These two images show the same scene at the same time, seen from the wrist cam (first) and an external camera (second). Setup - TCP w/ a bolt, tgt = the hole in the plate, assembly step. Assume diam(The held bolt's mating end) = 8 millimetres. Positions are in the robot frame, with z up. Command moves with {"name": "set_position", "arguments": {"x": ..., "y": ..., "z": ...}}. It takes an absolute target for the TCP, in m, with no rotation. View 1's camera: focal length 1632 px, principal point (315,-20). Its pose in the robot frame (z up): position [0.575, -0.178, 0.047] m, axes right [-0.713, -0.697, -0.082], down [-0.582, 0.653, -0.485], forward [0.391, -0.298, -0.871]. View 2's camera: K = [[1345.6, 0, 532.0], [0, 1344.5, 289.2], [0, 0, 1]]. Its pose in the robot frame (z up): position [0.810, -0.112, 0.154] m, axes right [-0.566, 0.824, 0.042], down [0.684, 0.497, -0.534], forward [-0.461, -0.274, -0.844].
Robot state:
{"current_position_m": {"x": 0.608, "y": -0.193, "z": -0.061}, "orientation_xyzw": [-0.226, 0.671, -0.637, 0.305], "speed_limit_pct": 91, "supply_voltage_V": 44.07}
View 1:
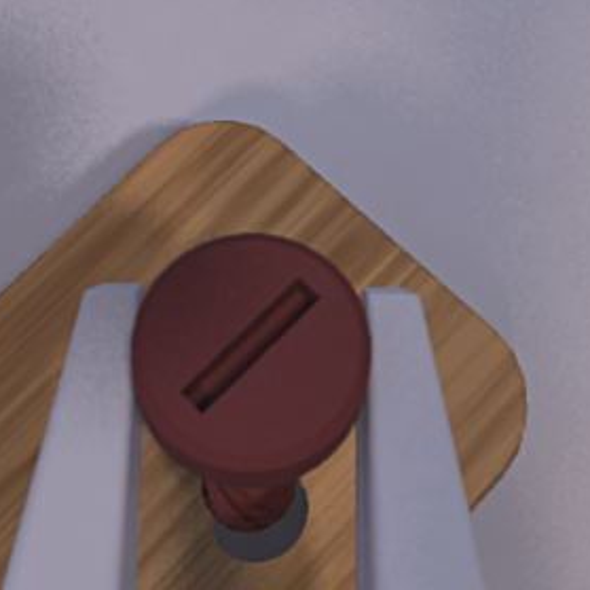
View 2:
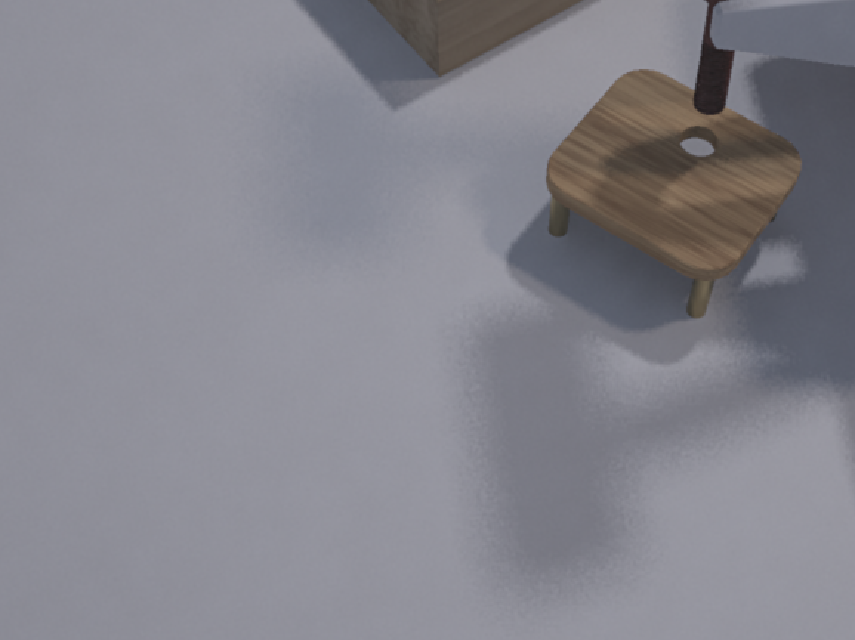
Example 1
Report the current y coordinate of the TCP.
-0.193 m
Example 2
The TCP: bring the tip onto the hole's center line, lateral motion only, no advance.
{"name": "set_position", "arguments": {"x": 0.609, "y": -0.193, "z": -0.061}}
